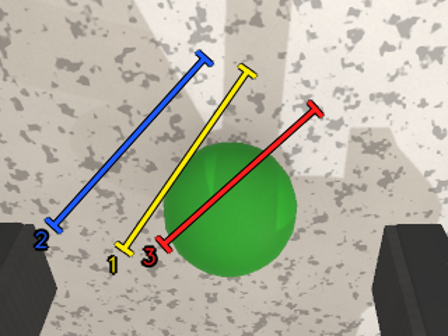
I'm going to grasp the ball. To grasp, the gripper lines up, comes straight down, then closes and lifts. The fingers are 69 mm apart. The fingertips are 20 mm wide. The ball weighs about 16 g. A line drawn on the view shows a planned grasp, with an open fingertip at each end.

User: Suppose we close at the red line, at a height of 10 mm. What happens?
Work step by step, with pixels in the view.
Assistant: Open fingertips: (163, 244) and (315, 109)
Way in: clear.
The fingers overlap it by 27 mm from their tips.
Width at the pads: 36 mm
Once gripped, the pads press on it head-on.
Weight: about 16 g
Center of mass: (230, 207), 1 mm horizontally from the middle of where it's gripped
The pads can hold that.
Answer: It's held firmly, and lifts cleanly.
